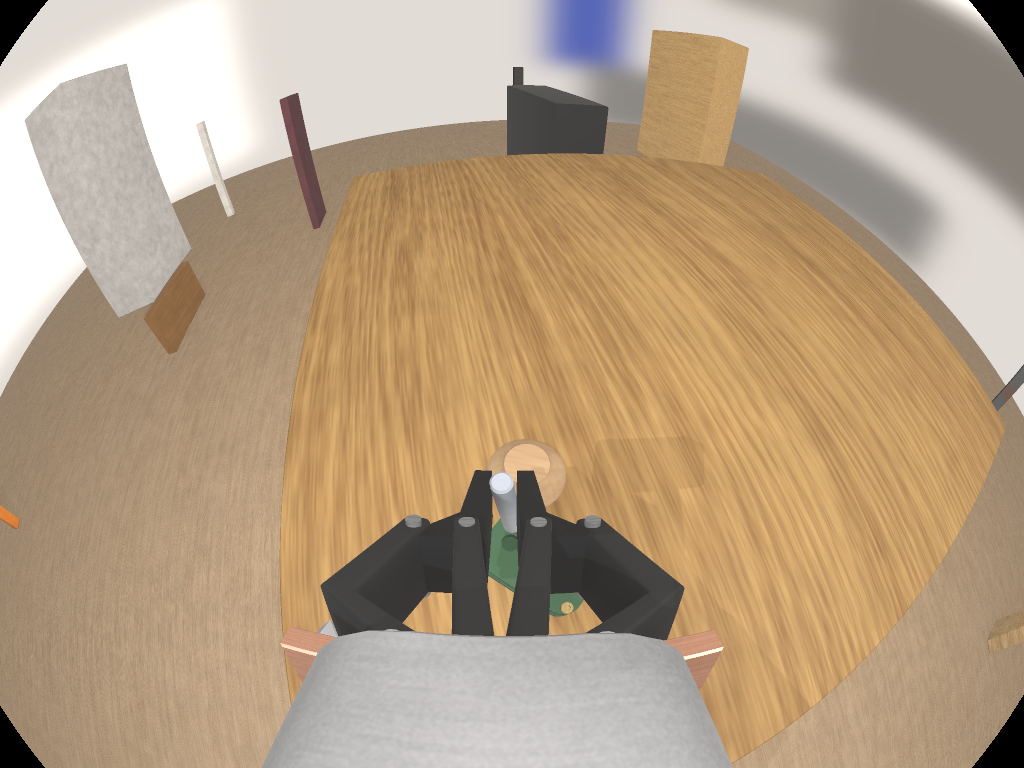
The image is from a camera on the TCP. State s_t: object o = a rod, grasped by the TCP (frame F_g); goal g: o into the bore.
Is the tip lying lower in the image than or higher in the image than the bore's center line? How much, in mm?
0.9 mm lower

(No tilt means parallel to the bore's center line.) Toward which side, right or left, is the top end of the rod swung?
left

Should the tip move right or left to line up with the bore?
left

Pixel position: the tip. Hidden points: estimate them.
(512, 524)

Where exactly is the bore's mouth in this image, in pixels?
(510, 542)

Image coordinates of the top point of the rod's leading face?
(512, 517)

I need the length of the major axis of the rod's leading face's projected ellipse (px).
15

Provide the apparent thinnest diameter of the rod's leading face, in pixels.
14

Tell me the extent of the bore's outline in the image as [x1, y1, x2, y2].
[501, 534, 519, 551]

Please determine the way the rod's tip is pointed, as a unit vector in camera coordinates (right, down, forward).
[0.09, 0.63, 0.78]

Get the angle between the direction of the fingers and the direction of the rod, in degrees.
50

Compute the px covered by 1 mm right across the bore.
1.8

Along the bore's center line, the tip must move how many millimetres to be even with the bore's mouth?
Hard to tell from nearly end-on: roughly 20 to 42 mm. A look from the side would settle it.

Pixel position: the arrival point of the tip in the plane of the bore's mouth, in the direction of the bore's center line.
(511, 544)

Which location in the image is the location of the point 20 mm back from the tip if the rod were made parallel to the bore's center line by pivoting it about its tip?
(512, 510)
